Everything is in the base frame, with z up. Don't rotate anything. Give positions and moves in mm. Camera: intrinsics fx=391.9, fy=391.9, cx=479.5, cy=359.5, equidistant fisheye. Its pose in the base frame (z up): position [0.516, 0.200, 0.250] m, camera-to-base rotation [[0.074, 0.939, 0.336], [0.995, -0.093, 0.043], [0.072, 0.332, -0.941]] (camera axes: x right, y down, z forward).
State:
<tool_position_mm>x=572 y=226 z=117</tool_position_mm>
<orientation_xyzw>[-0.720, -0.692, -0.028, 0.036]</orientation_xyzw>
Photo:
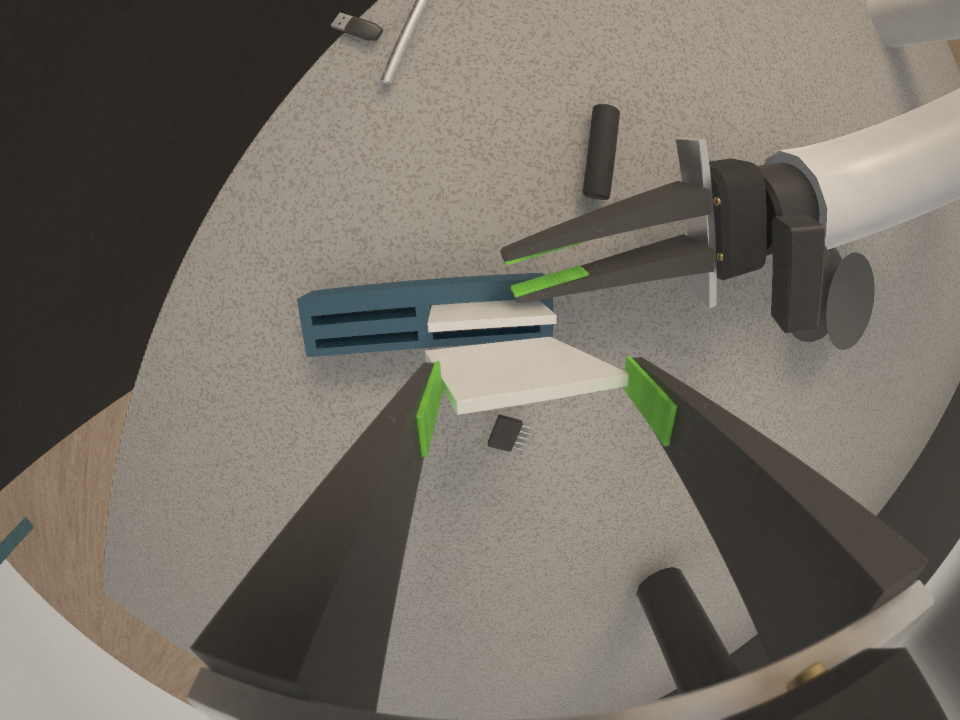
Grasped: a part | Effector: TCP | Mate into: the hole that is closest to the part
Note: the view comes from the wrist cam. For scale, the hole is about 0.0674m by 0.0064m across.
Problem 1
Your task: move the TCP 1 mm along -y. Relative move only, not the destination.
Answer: x=0 y=-1 z=0

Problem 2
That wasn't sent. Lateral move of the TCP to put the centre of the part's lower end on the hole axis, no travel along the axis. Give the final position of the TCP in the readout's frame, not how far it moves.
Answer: x=576 y=228 z=117
